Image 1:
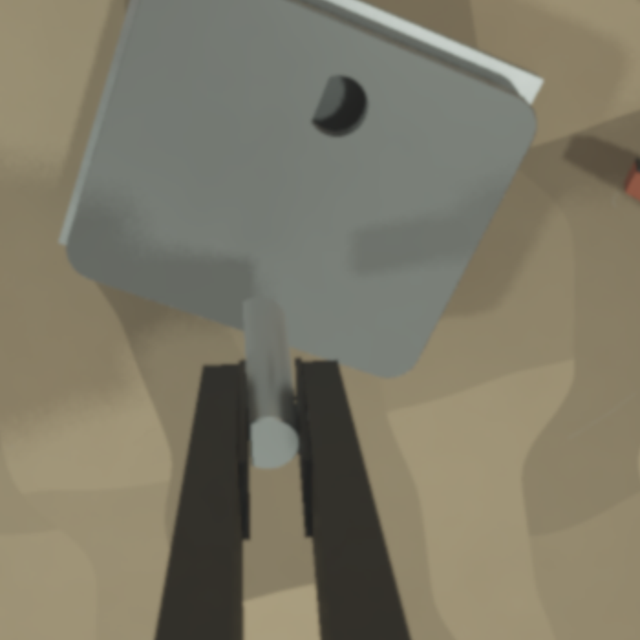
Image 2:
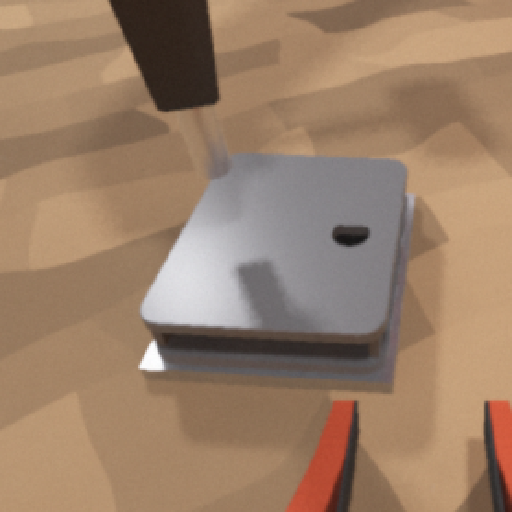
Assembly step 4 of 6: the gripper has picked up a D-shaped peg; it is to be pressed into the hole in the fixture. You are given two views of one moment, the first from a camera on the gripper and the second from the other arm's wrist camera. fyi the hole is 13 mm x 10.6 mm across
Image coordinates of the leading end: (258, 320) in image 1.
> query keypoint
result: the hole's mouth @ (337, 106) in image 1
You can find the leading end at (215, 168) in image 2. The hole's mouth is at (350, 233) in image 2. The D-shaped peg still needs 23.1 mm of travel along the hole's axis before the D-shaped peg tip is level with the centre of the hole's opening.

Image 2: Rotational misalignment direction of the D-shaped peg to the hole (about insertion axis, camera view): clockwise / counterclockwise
counterclockwise

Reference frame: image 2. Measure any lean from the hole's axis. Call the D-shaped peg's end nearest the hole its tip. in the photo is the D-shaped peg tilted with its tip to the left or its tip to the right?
right

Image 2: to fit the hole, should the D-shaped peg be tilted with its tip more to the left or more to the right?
left

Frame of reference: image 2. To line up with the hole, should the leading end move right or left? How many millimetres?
Right, 39 mm

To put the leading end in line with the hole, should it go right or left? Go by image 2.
Right

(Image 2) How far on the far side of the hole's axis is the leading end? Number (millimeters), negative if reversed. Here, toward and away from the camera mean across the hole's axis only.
16
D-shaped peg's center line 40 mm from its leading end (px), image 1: (267, 428)
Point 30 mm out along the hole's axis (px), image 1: (349, 150)
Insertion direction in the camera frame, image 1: [-0.04, -0.54, 0.84]
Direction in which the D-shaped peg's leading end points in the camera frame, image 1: [-0.06, -0.58, 0.81]
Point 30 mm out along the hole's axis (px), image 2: (343, 160)
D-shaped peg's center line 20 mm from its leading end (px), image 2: (197, 115)
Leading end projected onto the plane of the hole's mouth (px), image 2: (229, 223)
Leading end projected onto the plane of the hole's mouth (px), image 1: (257, 275)
